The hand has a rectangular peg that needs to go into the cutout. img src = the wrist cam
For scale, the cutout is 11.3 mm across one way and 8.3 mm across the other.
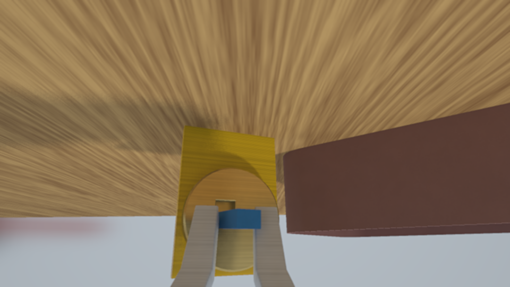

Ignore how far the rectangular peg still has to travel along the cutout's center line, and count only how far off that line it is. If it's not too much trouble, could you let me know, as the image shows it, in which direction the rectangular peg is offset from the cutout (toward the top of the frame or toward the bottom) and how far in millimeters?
Toward the bottom of the frame, 6 mm

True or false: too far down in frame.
True

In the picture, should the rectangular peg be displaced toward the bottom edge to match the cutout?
No

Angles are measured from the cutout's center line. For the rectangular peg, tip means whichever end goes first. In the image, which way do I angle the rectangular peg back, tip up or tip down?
Tip down

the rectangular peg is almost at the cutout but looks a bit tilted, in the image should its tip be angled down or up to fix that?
its tip should be angled down.

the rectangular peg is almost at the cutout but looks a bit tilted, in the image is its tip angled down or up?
its tip is angled up.

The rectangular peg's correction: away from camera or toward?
Away from the camera.

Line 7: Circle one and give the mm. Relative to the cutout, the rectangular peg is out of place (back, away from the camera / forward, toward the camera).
Forward, toward the camera, 6 mm
